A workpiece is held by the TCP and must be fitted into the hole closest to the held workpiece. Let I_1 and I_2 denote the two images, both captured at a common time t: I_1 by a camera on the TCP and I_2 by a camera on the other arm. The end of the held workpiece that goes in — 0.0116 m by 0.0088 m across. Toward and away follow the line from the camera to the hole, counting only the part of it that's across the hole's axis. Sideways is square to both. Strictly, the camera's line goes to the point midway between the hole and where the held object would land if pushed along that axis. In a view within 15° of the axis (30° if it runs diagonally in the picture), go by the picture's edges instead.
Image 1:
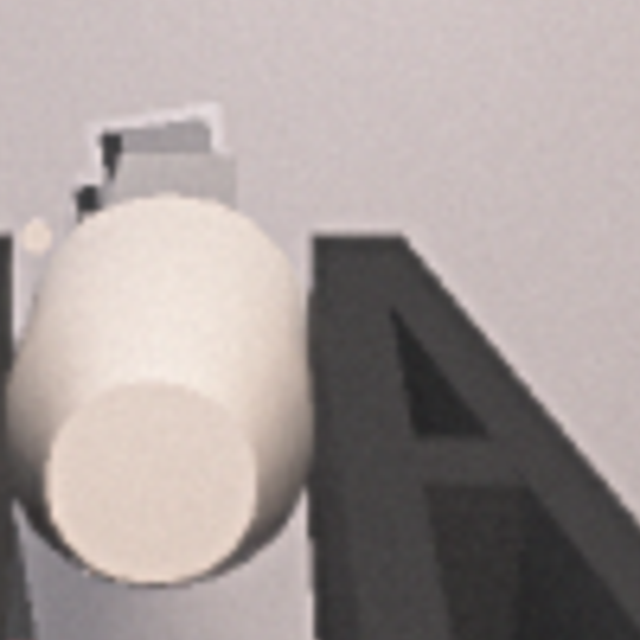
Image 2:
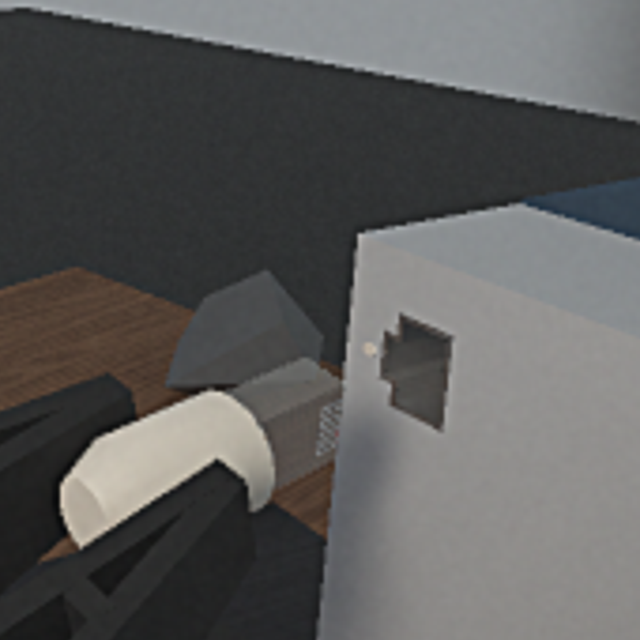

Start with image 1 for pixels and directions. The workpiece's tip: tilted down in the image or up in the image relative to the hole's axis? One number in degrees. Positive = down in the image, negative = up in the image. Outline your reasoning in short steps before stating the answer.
Tip at (178, 252)
30 mm back along its center line: (158, 423)
If it were straight, that would be at (139, 336)
The difference has a component of 88.7 px down in the image
At about 21.42 px/mm, that's 88.7 / 21.42 = 4.1 mm
Its back end leans asin(4.1 / 30) = 8° that way, so its tip points up in the image
=> -8
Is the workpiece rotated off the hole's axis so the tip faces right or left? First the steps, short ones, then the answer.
Tip at (178, 252)
30 mm back along its center line: (158, 423)
If it were straight, that would be at (139, 336)
The difference has a component of 18.4 px right
At about 21.56 px/mm, that's 18.4 / 21.56 = 0.9 mm
Its back end leans asin(0.9 / 30) = 2° that way, so its tip points left
=> left
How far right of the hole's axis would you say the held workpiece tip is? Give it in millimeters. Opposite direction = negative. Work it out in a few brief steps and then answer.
Tip at (178, 252), hole at (167, 217)
Gap along the axis ≈ 21.4 mm
Pushed straight in, it lands at (197, 210)
Its miss has a component of 30.1 px right
Scale that way ≈ 15.47 px/mm
Offset = 30.1 / 15.47 = 1.9 mm
=> 1.9
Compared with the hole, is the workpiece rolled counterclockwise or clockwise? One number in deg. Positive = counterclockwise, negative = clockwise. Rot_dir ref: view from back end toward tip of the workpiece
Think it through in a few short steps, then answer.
Across its tip, its midline runs from (101, 251) to (255, 254)
Matched to the hole, that would run from (102, 264) to (254, 241)
So it's rolled about 10° clockwise
=> -10
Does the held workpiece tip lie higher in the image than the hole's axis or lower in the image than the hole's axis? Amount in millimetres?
higher, 0.5 mm
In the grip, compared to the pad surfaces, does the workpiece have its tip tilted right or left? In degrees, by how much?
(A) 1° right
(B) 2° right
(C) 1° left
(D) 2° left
B
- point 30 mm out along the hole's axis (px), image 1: (132, 282)
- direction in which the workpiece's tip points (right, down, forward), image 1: [0.02, -0.20, 0.98]
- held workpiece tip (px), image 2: (321, 407)
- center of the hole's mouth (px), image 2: (420, 371)
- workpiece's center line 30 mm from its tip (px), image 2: (138, 492)
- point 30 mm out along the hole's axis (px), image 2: (260, 415)
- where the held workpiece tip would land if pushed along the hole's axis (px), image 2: (432, 376)
